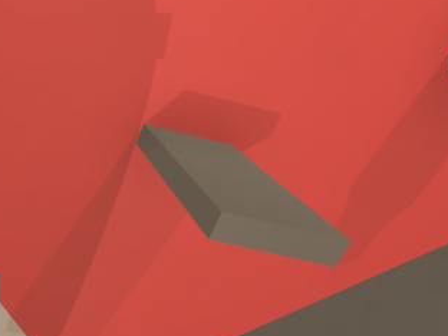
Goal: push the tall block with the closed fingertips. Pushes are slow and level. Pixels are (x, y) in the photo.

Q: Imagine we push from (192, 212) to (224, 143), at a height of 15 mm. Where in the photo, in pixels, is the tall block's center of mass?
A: (222, 182)

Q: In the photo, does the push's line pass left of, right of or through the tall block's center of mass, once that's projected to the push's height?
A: Right of it

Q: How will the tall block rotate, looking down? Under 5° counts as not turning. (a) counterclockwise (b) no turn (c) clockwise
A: a
